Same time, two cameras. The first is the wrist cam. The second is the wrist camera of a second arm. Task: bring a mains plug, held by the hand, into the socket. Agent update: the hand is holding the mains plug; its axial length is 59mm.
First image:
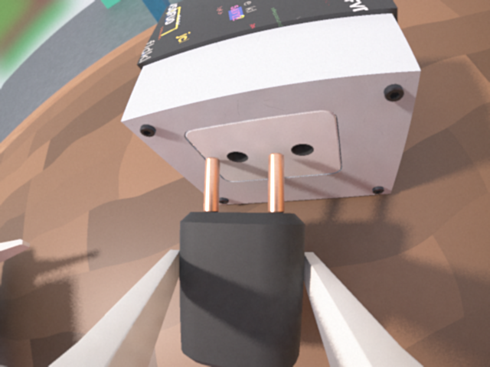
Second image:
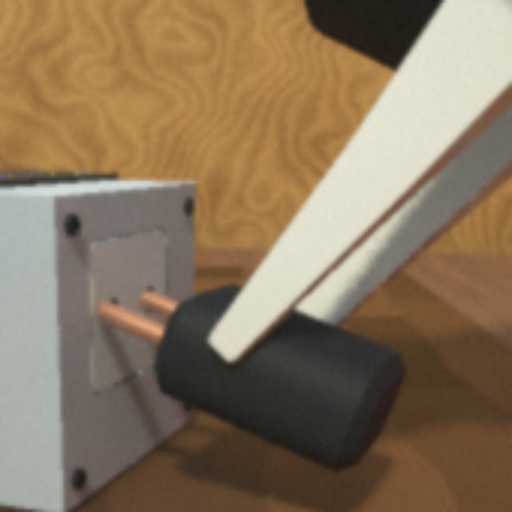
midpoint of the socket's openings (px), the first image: (269, 153)
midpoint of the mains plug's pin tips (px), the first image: (243, 156)
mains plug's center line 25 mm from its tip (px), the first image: (241, 246)
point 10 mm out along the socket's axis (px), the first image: (267, 185)
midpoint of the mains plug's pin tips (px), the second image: (123, 303)
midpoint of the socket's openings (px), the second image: (132, 306)
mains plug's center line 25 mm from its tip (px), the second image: (227, 348)
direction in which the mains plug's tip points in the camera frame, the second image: [-0.89, -0.39, 0.25]
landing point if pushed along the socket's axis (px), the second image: (118, 303)
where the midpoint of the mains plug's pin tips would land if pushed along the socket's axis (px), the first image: (243, 153)
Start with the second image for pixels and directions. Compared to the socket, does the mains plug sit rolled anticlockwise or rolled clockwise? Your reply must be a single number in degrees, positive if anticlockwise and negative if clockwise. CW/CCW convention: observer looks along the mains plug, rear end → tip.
-0.8
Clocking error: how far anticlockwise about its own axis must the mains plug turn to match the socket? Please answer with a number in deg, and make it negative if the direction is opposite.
0.8
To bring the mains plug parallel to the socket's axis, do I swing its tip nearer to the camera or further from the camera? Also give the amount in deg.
0.5 degrees further
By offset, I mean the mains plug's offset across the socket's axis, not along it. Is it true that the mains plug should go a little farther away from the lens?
Yes
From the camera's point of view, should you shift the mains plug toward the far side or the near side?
The far side
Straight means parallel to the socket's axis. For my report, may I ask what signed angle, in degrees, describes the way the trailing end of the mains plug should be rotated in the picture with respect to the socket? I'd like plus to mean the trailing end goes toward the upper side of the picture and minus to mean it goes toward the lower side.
+17.5°
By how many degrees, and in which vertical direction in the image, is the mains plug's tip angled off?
17.5° up
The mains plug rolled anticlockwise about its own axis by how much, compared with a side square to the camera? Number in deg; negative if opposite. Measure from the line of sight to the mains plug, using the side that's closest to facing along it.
17.7
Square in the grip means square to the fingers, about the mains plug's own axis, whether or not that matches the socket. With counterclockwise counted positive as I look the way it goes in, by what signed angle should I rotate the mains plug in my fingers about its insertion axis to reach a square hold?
-20.4°
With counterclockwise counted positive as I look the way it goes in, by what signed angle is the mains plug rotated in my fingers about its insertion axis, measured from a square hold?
20.4°
